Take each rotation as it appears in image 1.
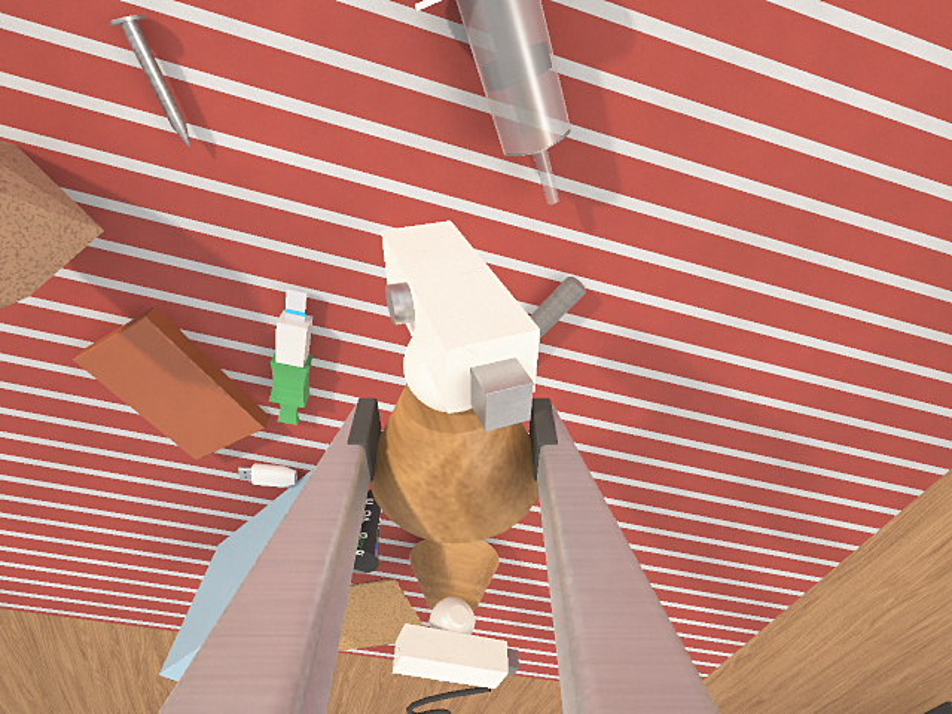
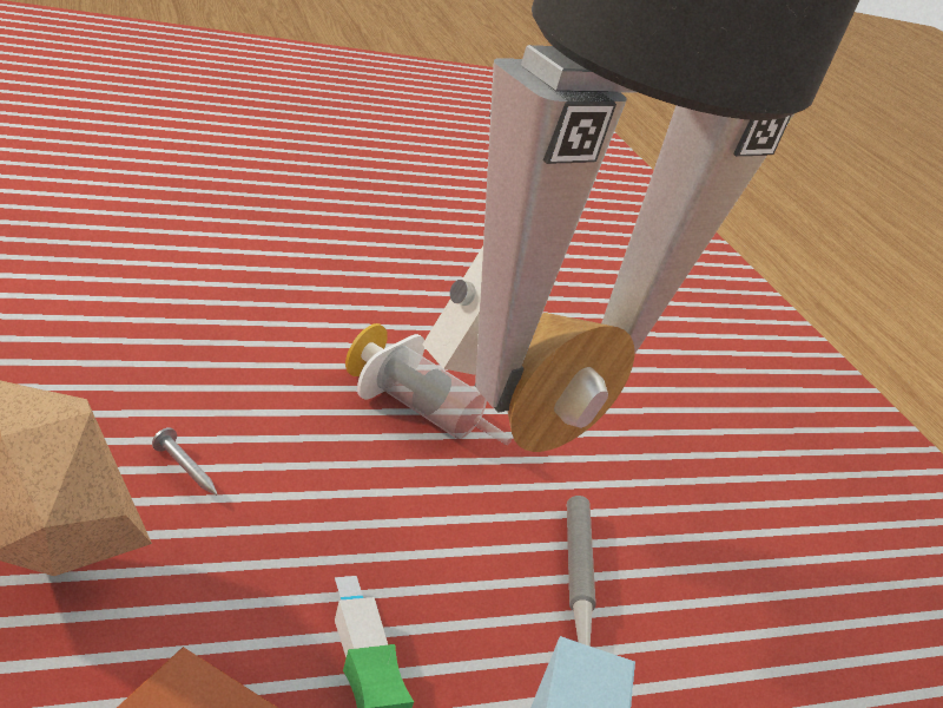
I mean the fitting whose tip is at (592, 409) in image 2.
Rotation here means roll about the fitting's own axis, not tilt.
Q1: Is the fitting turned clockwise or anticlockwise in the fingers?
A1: Anticlockwise
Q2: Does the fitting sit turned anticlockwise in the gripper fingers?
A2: Yes
